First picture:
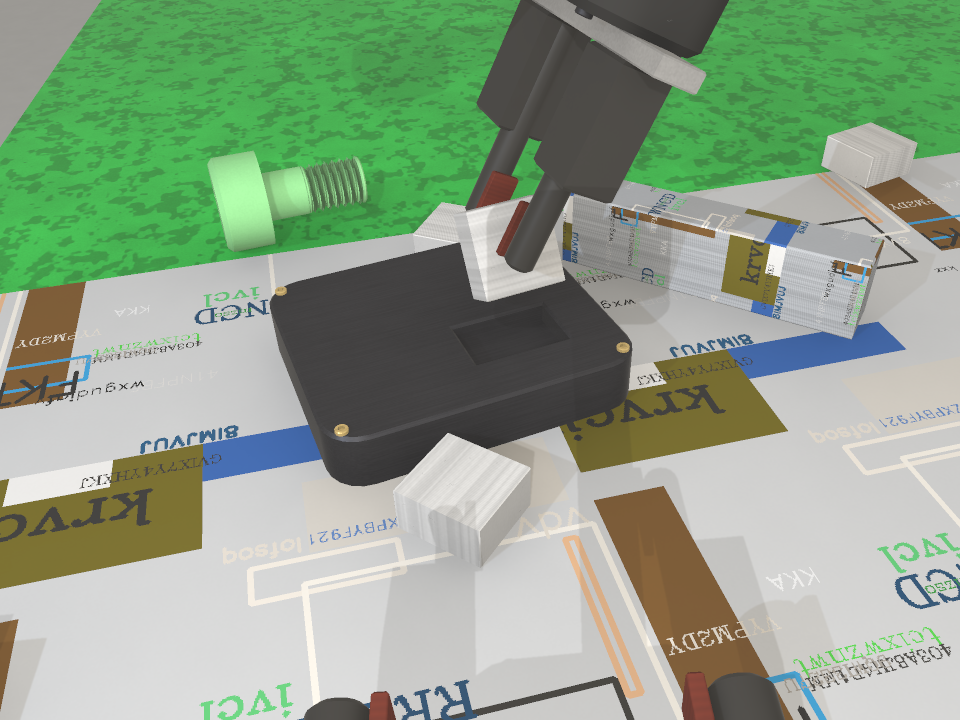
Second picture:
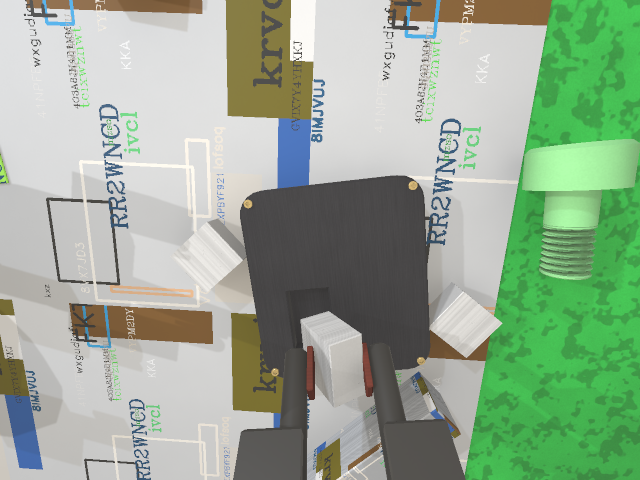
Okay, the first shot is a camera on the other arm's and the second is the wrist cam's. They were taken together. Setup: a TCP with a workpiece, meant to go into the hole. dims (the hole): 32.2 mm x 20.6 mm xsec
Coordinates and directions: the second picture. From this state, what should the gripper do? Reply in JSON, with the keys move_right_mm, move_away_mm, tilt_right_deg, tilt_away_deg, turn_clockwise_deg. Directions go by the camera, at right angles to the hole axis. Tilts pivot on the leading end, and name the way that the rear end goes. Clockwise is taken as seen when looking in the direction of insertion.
{"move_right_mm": -4.0, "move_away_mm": -3.7, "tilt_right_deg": -28, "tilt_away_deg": 8, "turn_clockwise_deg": -2}

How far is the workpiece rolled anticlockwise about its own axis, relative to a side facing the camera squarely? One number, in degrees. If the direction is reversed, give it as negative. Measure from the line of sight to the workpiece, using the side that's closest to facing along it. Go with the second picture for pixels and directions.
-36
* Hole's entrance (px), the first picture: [510, 332]
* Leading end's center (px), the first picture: [519, 290]
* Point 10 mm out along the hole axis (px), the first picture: [510, 306]
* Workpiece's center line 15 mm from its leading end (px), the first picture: [508, 243]
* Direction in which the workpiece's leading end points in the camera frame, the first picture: [0.23, 0.95, 0.19]
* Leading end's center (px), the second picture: [316, 341]
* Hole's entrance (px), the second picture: [311, 320]
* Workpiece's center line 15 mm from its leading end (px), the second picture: [332, 355]
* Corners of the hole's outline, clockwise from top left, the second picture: [287, 292], [327, 288], [334, 346], [295, 349]
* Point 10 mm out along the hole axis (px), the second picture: [309, 329]
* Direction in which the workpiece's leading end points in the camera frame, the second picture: [-0.45, -0.11, 0.89]
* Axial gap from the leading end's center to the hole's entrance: 0.0130 m
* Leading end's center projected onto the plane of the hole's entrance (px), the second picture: [318, 327]
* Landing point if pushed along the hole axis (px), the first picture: [519, 323]
